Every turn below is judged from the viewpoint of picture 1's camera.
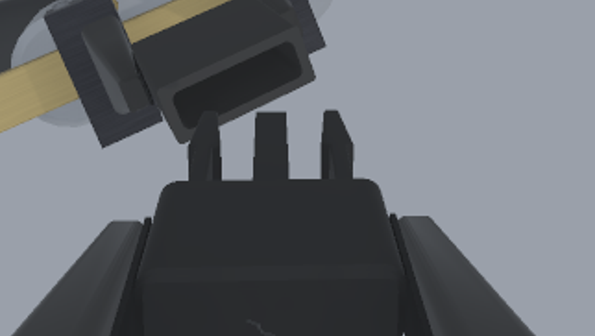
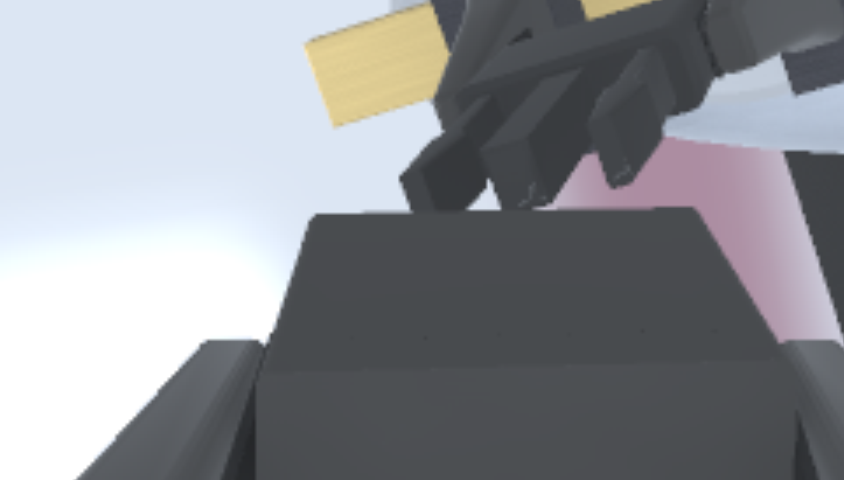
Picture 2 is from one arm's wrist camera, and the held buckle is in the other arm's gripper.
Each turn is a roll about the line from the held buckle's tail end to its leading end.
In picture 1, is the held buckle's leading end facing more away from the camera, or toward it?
away

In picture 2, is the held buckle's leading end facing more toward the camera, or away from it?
toward

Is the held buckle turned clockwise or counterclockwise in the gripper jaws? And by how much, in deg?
0°
